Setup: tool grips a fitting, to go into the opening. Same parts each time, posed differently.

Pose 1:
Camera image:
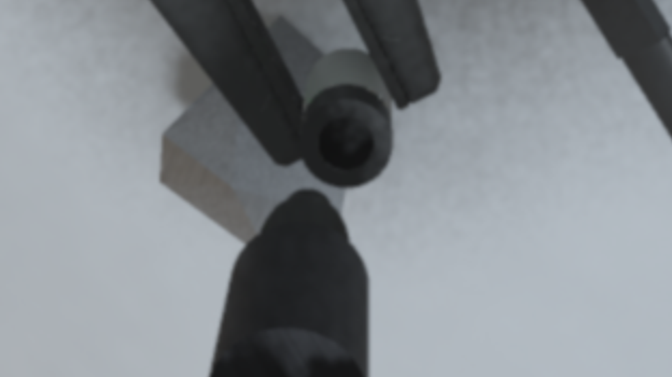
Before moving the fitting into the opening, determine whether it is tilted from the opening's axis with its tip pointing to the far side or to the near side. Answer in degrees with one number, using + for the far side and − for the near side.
1
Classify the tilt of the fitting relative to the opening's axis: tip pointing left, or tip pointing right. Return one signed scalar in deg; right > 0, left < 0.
0
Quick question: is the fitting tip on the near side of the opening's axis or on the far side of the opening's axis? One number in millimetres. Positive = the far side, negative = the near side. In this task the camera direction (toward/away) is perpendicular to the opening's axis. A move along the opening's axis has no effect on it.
5.0
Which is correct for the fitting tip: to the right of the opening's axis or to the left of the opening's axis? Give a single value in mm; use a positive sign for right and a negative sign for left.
-4.0
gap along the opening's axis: 11.1 mm

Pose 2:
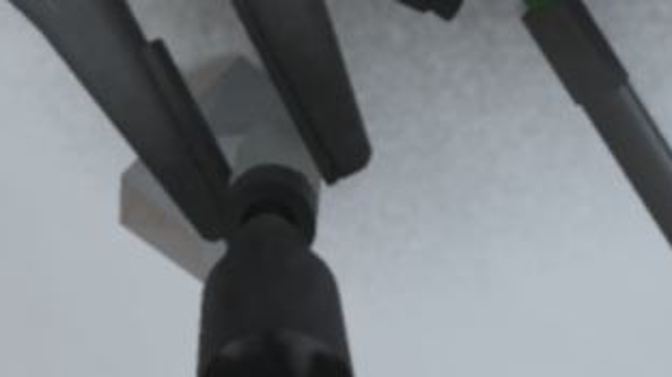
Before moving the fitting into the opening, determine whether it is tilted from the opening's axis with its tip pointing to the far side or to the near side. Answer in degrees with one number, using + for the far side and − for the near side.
5
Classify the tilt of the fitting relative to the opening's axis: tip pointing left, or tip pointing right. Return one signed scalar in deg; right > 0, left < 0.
-4
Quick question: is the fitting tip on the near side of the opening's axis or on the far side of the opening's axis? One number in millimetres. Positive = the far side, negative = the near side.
-0.1
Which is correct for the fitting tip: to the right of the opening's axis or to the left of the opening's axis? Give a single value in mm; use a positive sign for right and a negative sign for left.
0.0
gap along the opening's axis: 3.3 mm

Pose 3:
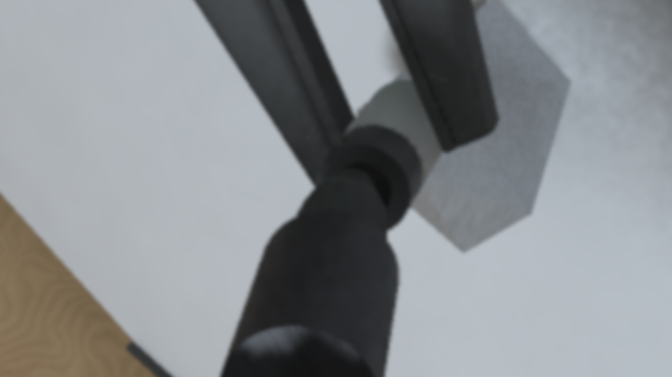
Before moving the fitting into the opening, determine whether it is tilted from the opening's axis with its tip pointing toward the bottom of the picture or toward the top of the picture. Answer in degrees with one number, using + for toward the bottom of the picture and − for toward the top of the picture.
1
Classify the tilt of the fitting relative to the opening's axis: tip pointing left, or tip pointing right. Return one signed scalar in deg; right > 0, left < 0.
-10
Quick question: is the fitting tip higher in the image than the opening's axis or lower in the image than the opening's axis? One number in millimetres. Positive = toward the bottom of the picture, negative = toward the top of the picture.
-0.1
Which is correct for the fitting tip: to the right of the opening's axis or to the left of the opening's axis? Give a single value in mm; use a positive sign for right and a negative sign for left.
-1.3
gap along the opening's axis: 0.7 mm

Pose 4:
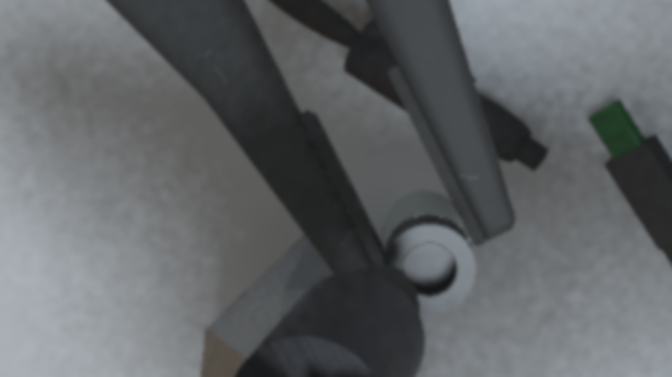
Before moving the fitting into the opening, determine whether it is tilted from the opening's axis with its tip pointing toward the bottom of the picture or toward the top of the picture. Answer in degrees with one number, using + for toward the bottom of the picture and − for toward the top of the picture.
1
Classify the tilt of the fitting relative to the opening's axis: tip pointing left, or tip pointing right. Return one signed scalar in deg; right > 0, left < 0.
9
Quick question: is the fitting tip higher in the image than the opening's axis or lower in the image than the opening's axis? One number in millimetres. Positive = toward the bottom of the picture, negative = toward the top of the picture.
-0.3
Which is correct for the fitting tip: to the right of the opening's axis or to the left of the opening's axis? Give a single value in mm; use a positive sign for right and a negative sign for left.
-5.4
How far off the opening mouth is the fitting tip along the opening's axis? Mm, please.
Hard to tell from nearly end-on: roughly 0 to 20 mm. A side view would settle it.
